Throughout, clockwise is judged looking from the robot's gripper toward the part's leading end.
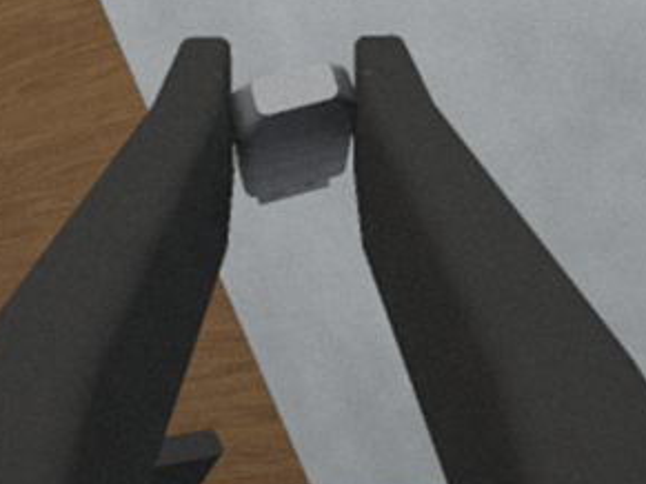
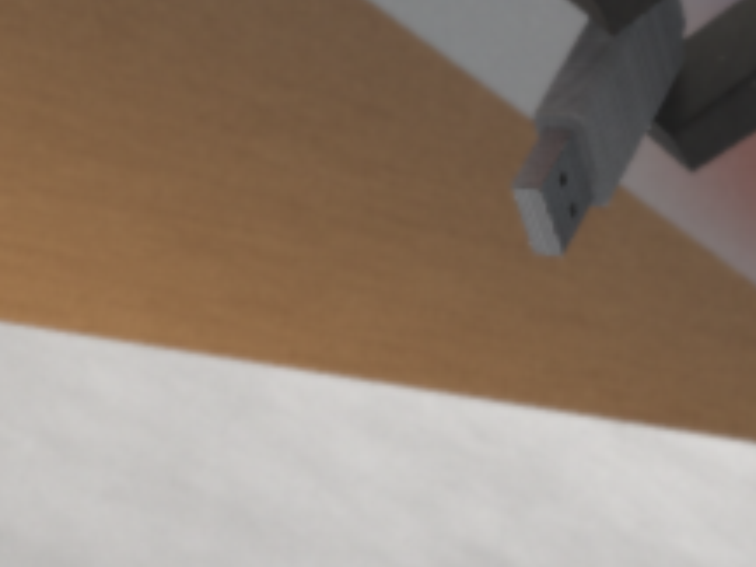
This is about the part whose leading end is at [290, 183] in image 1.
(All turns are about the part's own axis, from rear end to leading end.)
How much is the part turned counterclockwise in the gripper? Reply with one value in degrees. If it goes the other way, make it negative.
15
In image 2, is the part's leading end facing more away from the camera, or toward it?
Toward
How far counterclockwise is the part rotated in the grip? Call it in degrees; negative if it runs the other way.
15
